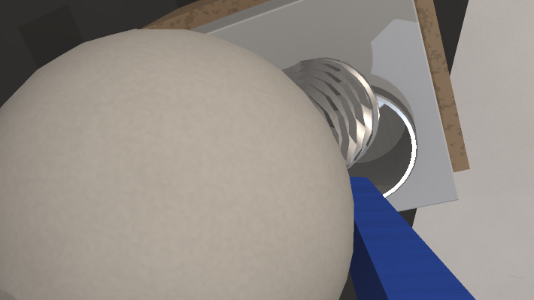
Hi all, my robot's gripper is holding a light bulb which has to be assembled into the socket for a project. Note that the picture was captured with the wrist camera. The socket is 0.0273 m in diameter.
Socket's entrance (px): (351, 151)
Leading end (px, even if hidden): (326, 112)
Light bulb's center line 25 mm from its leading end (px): (271, 148)
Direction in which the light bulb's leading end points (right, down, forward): [0.61, -0.39, 0.68]
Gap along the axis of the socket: 6 mm
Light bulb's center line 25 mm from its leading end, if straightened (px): (317, 151)
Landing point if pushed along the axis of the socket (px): (328, 104)
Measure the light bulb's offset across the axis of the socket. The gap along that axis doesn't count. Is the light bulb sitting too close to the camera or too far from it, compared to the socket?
Too close
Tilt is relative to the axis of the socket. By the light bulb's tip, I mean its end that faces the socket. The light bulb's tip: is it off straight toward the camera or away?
Toward, by 3°.
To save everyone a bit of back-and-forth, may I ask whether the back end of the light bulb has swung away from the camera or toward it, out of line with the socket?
Away
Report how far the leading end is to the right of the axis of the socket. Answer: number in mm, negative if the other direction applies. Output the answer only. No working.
-7
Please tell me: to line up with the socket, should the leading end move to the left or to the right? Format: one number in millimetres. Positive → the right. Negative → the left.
+7
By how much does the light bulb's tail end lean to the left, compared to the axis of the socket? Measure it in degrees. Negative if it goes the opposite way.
+21
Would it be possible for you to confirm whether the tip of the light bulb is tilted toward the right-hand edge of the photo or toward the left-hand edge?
It is tilted toward the right-hand edge.
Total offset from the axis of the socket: 13 mm
